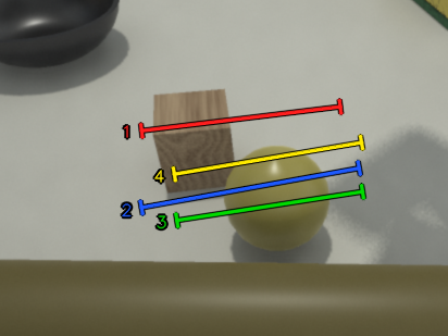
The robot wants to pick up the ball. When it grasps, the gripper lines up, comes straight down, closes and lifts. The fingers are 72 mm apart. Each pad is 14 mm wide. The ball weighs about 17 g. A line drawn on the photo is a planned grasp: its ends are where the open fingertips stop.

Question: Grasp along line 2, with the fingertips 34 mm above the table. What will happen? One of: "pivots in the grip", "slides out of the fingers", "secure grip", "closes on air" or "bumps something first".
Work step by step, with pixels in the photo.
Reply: Open fingertips: (141, 207) and (359, 168)
Way in: clear.
The fingers overlap it by 4 mm from their tips.
They meet a corner or a slope.
That's too steep for friction to hold.
Answer: slides out of the fingers
